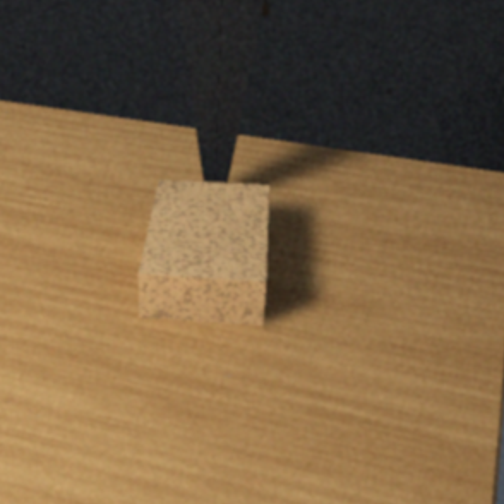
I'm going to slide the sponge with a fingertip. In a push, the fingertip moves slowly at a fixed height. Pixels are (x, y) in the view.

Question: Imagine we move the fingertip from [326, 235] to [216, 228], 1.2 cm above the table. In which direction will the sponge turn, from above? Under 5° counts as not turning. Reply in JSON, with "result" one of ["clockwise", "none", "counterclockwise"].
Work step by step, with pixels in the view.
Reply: In the view, it goes mostly left.
The center of mass is at [207, 247].
The push's line passes above the center of mass.
Pushing left, above the center of mass, turns it counterclockwise.
Answer: {"result": "counterclockwise"}
